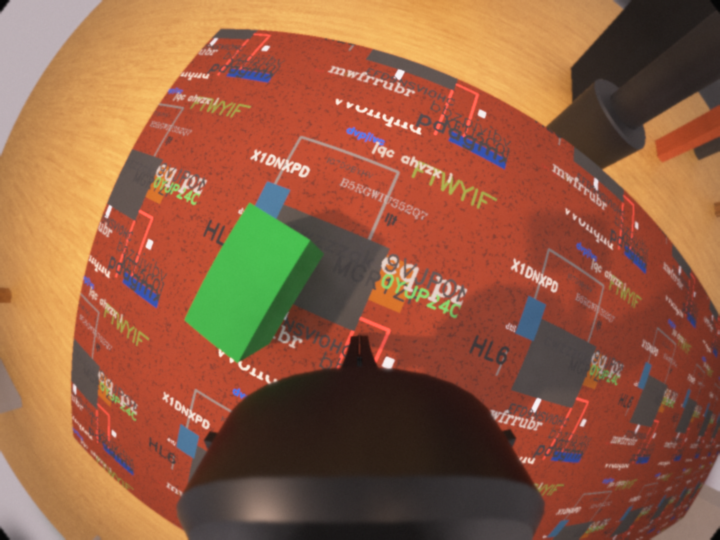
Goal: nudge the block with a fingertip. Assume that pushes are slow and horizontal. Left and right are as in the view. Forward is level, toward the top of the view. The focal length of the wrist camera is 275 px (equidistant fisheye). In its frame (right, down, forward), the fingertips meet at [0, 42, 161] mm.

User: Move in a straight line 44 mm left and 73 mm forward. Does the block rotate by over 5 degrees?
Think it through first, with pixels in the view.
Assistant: The push goes from [359, 339] to [288, 220].
In the view, it goes mostly up.
The center of mass is at [258, 283]. Projected to the push's height, it's at [270, 284].
The push's line passes right of the center of mass.
Pushing up, right of the center of mass, turns it counterclockwise.
Answer: Yes
